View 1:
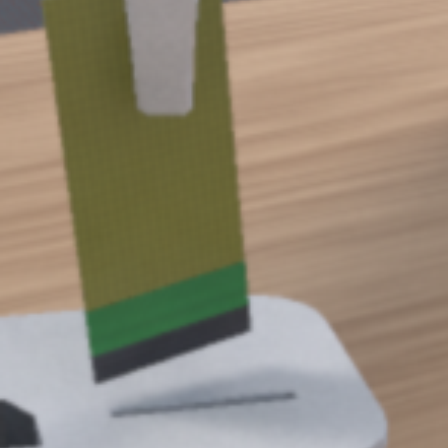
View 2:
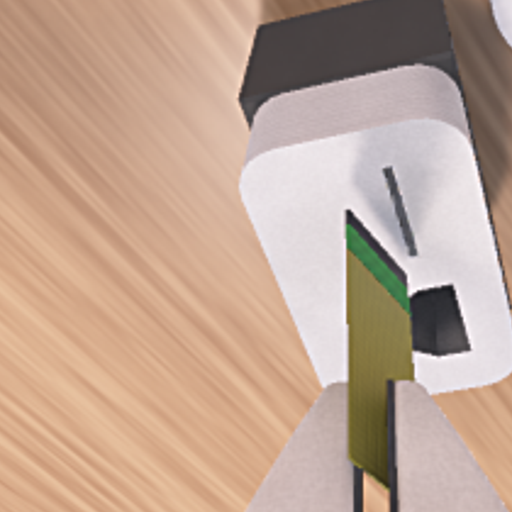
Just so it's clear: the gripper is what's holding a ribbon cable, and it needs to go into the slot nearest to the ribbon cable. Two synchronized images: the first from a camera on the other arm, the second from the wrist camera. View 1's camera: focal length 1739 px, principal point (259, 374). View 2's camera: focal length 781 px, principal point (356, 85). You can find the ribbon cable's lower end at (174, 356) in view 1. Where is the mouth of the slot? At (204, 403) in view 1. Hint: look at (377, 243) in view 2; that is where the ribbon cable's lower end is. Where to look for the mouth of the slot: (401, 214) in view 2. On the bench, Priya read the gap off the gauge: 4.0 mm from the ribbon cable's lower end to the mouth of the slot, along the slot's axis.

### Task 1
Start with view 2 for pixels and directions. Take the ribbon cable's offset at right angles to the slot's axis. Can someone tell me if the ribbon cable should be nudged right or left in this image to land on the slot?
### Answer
It should be nudged right.
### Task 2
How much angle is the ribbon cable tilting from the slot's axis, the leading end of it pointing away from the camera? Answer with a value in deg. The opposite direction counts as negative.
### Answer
-5.5
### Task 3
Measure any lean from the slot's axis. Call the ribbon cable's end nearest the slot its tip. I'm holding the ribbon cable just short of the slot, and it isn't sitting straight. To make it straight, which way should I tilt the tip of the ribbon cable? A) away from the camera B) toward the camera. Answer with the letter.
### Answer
A
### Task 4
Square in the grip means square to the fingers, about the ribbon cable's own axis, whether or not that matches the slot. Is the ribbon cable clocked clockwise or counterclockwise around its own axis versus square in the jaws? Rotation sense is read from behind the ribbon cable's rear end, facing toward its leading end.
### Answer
Counterclockwise
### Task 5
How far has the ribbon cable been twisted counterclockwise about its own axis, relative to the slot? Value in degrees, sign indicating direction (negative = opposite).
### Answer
16.9
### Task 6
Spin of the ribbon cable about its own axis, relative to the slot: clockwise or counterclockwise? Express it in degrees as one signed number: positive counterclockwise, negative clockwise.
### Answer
16.9
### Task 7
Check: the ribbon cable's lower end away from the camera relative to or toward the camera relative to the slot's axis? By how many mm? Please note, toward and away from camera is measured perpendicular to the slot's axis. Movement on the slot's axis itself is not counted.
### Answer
Away, 3.7 mm
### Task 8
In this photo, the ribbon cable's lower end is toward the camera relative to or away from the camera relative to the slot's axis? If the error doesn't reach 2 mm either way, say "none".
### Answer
Away
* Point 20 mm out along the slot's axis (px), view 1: (205, 255)
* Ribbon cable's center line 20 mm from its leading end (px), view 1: (157, 209)
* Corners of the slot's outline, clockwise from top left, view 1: (111, 409), (293, 391), (296, 397), (113, 416)
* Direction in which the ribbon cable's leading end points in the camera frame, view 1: [0.07, 0.87, 0.49]
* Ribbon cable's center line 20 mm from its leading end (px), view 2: (381, 329)
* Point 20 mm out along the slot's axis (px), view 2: (405, 288)
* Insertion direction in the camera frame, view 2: [0.01, -0.51, 0.86]
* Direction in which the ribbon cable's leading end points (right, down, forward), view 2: [-0.01, -0.59, 0.81]
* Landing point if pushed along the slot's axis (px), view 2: (377, 229)
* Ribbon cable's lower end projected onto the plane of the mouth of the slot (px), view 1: (174, 384)
